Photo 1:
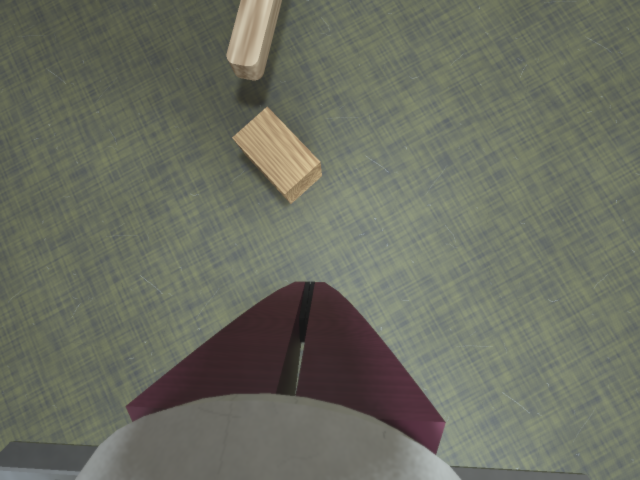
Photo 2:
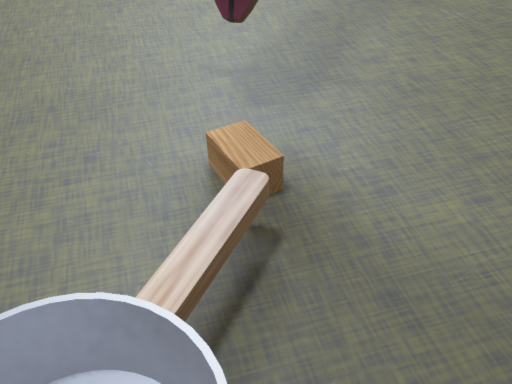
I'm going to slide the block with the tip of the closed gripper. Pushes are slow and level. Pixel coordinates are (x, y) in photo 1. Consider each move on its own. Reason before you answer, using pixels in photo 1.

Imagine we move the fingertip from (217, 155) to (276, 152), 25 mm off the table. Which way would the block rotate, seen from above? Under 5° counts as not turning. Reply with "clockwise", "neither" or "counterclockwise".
Center of mass: (279, 158)
The line of the push goes through the center of mass.
The fingertip meets that side 40° from head-on, so it slides along it, and the force ends up left of the center of mass.
That turns it clockwise.
Answer: clockwise

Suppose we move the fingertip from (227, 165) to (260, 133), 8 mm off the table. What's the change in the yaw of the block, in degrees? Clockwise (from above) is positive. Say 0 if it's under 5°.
Center of mass: (279, 158)
Looking along the push, its line passes 29 mm left of the center of mass.
Pushing on the left turns it clockwise.
Answer: 34

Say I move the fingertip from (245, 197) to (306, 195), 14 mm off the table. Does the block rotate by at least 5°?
Center of mass: (279, 158)
Looking along the push, its line passes 30 mm right of the center of mass.
Pushing on the right turns it counterclockwise.
Answer: Yes

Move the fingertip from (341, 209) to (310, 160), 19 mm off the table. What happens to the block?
Center of mass: (279, 158)
Looking along the push, its line passes 18 mm right of the center of mass.
Pushing on the right turns it counterclockwise.
Answer: It slides, and turns counterclockwise by about 15° (seen from above).
